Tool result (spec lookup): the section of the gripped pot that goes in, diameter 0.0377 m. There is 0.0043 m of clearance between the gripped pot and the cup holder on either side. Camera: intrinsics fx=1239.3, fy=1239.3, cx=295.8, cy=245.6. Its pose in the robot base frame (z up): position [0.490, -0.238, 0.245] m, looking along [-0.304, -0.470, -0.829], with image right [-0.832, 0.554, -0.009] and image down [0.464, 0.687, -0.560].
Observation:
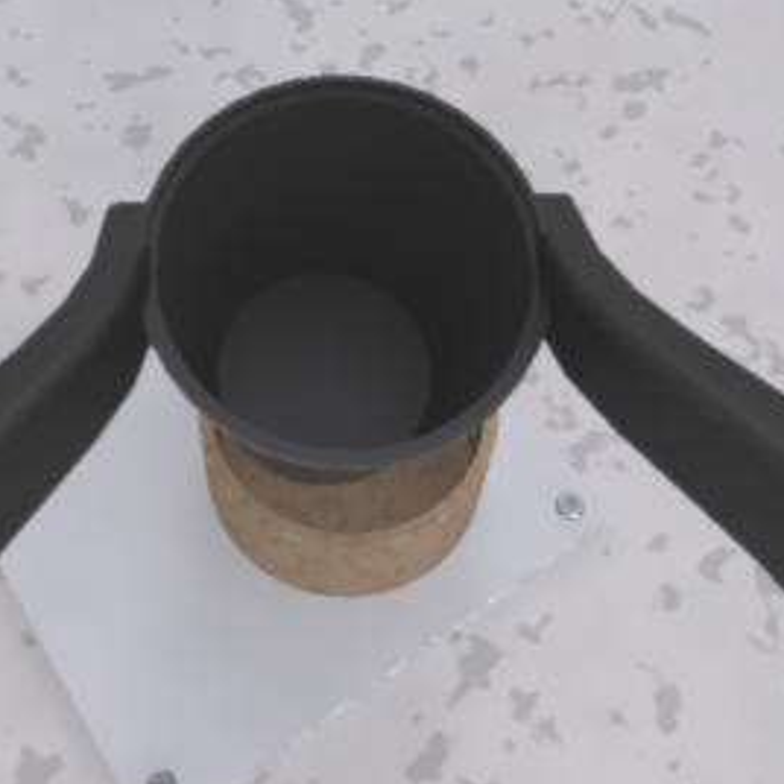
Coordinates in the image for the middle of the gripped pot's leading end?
(324, 374)

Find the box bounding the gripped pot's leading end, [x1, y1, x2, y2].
[212, 269, 435, 485]

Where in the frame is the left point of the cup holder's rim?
(212, 396)

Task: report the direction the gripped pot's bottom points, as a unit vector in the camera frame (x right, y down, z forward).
[-0.03, 0.37, 0.93]

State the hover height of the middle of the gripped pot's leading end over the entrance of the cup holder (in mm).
4.1 mm

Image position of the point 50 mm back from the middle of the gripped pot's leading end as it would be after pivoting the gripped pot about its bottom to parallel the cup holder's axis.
(327, 197)

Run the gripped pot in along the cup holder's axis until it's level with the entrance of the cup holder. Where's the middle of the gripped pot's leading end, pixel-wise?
(323, 385)

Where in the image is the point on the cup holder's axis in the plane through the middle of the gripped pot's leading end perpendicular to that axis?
(348, 391)

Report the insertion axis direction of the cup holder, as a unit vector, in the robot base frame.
[0.00, 0.00, -1.00]

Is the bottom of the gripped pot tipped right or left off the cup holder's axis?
left

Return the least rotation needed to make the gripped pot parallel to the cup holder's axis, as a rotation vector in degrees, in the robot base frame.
[11, -5, 0]

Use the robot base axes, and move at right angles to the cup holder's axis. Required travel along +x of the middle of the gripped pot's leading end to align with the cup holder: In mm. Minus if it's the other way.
-1.5

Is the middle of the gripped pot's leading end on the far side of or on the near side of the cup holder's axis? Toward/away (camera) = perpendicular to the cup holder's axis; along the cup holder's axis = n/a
far side

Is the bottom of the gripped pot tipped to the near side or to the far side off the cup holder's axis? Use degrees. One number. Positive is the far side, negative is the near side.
12

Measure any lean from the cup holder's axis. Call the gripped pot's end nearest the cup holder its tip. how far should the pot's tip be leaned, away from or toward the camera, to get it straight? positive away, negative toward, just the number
-12°

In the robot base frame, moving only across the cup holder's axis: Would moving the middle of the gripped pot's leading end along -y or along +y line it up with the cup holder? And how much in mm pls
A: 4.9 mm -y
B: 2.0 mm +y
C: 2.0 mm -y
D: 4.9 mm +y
D
